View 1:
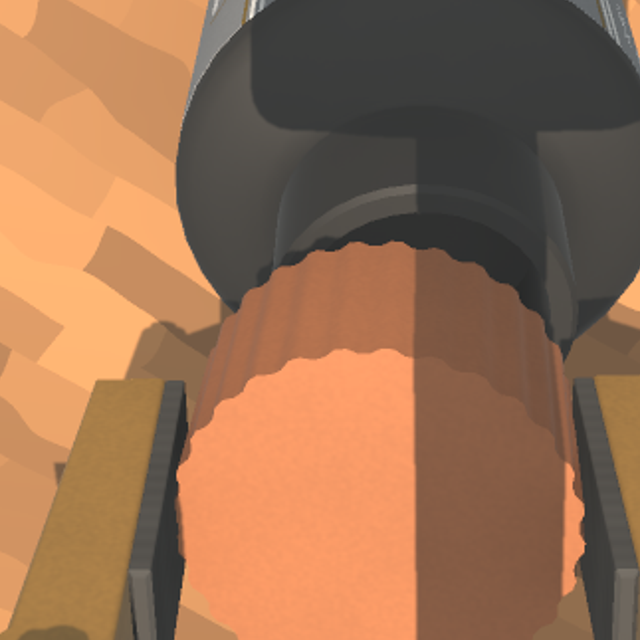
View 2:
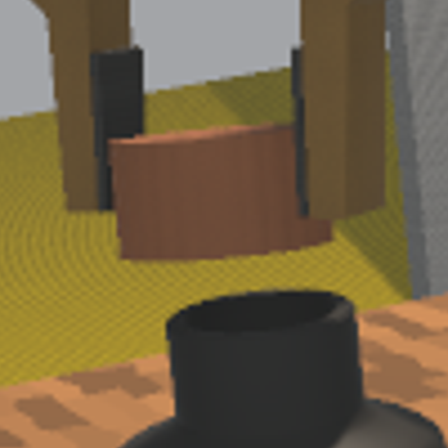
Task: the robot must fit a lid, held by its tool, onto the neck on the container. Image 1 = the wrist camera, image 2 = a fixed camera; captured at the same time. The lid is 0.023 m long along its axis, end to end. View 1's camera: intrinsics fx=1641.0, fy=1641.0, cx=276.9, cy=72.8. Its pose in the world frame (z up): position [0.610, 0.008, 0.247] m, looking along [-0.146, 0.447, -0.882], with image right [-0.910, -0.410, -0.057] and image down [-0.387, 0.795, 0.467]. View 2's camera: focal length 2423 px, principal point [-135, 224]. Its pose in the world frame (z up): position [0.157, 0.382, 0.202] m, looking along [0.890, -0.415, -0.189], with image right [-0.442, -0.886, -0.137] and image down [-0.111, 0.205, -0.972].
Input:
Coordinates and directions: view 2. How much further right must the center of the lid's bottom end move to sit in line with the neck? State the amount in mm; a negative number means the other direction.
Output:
+5
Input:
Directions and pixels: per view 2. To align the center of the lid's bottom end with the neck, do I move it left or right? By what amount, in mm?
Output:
Right, 5 mm
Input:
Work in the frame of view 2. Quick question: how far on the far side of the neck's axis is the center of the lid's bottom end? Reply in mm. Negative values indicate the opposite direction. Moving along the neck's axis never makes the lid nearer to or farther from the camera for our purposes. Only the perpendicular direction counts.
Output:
0
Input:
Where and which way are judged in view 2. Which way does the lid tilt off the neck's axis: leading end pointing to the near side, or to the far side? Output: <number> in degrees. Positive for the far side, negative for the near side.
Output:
-7.1
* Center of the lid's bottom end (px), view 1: [385, 405]
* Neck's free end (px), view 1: [422, 319]
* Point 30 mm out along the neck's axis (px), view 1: [428, 487]
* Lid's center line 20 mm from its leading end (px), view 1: [377, 509]
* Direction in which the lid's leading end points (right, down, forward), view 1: [0.11, -0.36, 0.93]
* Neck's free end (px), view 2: [259, 311]
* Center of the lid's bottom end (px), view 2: [226, 248]
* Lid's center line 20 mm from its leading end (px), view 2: [217, 148]
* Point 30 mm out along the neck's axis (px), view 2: [243, 165]
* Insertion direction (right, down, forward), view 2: [0.14, 0.97, 0.19]
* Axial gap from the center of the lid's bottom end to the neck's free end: 14 mm
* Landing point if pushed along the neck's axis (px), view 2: [233, 314]
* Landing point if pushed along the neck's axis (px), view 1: [385, 334]
